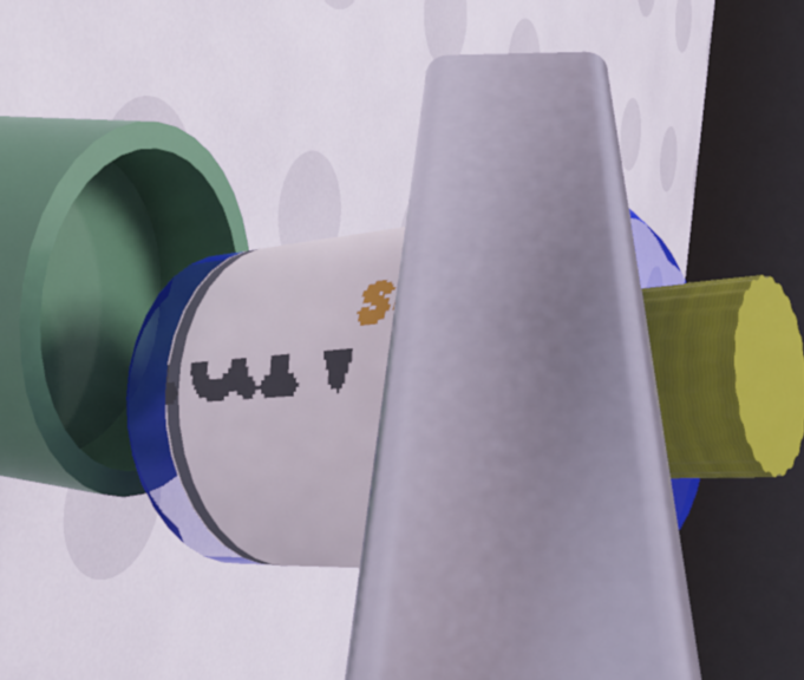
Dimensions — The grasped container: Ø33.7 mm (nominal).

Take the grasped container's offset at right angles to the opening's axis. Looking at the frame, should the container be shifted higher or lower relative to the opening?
Higher
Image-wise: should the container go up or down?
Up
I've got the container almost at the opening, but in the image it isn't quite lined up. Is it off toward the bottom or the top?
bottom
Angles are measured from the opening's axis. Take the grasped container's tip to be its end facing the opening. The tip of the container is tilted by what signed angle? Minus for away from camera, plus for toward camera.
-11°
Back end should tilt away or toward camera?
away
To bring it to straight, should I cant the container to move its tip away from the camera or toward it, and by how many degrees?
Tip toward the camera, 11°
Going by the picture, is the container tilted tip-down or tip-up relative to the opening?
tip-down
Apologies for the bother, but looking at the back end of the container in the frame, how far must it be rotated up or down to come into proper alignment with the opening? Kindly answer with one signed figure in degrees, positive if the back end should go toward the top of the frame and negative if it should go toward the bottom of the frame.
-9°
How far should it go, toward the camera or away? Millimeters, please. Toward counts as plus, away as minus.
+7 mm
